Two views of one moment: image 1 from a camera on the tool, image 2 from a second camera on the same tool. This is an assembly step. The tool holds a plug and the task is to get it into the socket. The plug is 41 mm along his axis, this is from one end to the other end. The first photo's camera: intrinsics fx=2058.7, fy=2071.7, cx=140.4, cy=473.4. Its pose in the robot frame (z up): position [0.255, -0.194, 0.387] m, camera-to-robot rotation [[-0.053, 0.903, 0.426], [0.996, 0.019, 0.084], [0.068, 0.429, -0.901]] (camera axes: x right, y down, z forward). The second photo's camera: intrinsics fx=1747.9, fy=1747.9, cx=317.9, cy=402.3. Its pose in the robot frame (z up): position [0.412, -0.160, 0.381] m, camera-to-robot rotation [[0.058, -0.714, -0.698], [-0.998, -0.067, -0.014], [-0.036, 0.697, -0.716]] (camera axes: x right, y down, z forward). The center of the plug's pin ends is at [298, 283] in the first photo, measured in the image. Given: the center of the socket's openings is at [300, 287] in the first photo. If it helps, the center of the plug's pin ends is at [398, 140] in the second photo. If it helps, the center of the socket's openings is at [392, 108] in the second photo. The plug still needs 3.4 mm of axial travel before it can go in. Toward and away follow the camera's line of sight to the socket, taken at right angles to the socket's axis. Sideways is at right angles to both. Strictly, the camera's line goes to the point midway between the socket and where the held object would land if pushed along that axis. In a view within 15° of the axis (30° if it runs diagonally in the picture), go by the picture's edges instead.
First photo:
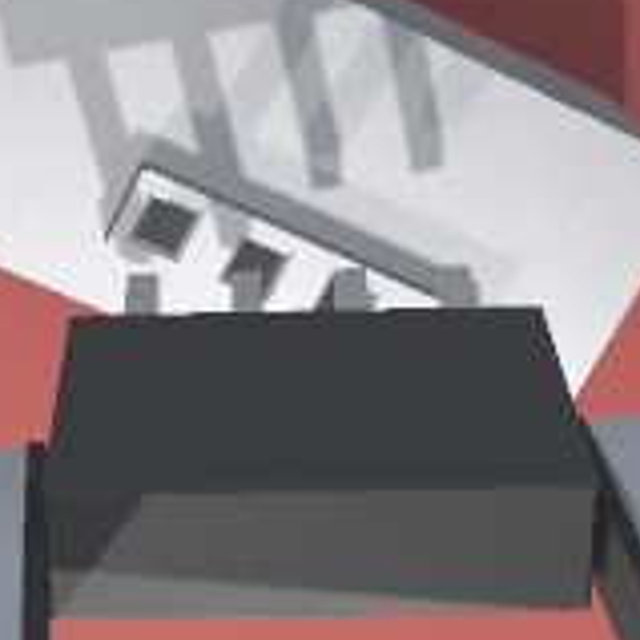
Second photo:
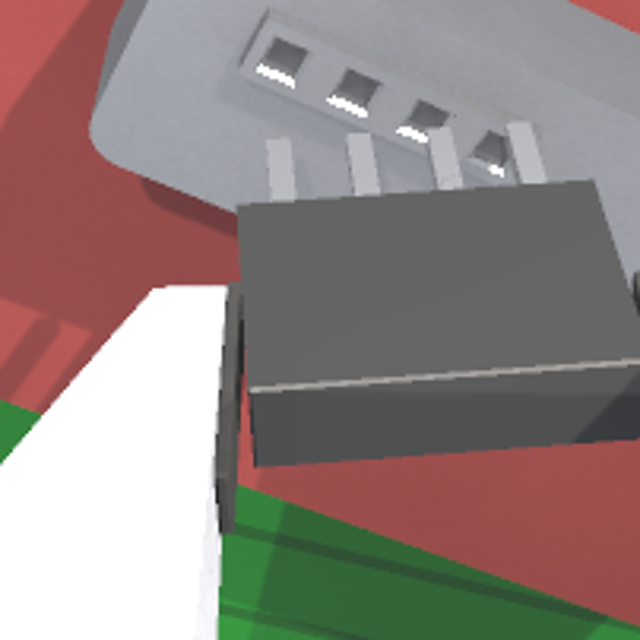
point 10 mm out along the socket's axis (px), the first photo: [318, 333]
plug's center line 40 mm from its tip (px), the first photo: [317, 542]
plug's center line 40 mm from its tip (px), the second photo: [448, 405]
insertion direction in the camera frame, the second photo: [0.04, -0.70, 0.72]
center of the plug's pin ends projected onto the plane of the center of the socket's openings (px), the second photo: [398, 120]
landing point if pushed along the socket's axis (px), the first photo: [292, 268]
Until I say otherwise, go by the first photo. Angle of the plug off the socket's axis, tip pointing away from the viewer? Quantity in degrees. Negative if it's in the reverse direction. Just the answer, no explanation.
-0.2
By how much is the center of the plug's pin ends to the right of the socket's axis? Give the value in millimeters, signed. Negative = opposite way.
-0.1
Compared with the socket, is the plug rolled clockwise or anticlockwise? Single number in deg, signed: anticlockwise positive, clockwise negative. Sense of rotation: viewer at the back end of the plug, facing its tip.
28.0
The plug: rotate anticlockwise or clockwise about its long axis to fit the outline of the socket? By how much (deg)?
clockwise, 28.0 deg
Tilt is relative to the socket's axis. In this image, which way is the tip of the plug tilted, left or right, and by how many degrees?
Right, 6.6 degrees
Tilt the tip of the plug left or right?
Left
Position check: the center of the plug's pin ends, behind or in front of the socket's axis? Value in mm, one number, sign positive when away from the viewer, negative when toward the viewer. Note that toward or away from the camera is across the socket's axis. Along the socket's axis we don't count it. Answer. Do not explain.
-1.7
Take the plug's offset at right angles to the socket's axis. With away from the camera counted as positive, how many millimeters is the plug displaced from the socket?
-1.7 mm
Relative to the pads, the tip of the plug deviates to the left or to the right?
right
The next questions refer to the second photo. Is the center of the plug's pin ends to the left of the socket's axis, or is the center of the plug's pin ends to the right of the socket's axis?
right
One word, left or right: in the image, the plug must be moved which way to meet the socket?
left
